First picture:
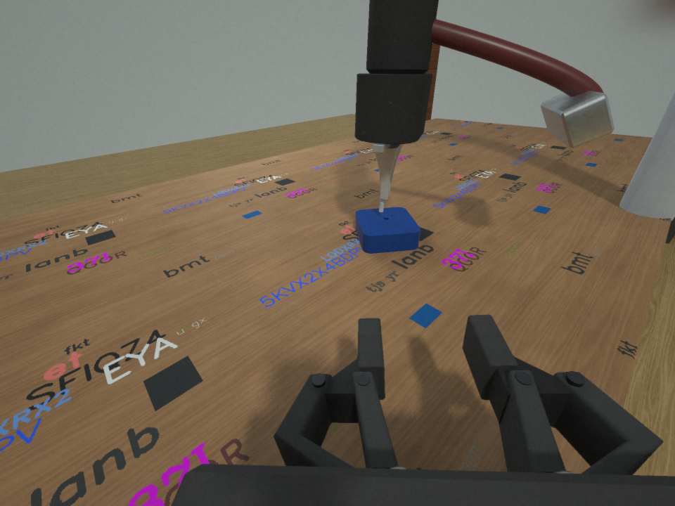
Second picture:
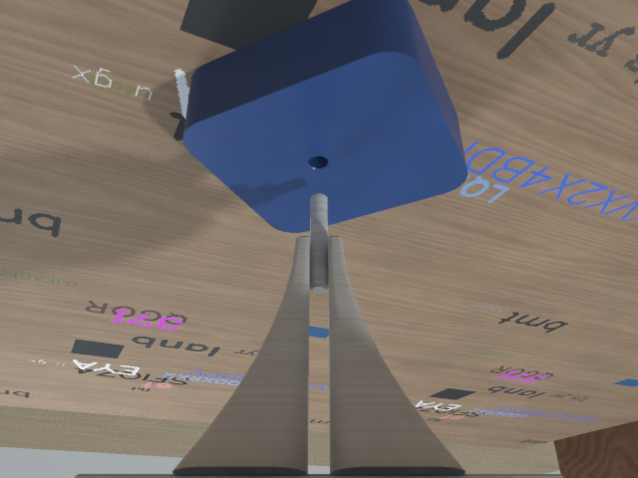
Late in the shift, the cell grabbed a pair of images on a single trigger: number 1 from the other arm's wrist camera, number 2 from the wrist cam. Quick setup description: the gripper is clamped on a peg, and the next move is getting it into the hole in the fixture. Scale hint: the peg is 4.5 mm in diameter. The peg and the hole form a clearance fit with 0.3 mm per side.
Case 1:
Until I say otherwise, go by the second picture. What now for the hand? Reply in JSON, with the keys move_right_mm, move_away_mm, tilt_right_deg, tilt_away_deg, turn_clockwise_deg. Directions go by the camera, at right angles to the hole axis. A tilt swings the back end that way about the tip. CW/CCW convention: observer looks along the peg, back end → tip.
{"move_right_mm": 0.0, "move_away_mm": -5.7, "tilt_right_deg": 1, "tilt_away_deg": 2, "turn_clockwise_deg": 0}
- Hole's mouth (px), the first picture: [386, 218]
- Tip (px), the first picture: [381, 212]
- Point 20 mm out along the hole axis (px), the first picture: [387, 200]
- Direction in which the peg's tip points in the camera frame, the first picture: [-0.01, 0.85, 0.53]
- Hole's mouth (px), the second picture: [318, 163]
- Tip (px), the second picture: [319, 196]
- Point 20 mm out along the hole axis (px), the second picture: [319, 228]
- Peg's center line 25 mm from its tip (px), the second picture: [319, 280]
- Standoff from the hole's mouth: 6.7 mm
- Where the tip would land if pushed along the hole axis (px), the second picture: [318, 176]
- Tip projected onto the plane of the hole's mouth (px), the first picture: [380, 217]
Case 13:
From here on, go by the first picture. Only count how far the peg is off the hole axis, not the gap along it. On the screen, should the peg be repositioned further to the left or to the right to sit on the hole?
It should be repositioned further to the right.
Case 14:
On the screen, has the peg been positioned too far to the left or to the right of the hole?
It has been positioned too far to the left.
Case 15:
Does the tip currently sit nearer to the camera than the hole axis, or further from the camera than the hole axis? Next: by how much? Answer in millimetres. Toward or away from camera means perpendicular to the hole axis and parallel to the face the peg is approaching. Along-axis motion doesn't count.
Further, 1.1 mm
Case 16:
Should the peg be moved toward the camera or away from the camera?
toward the camera
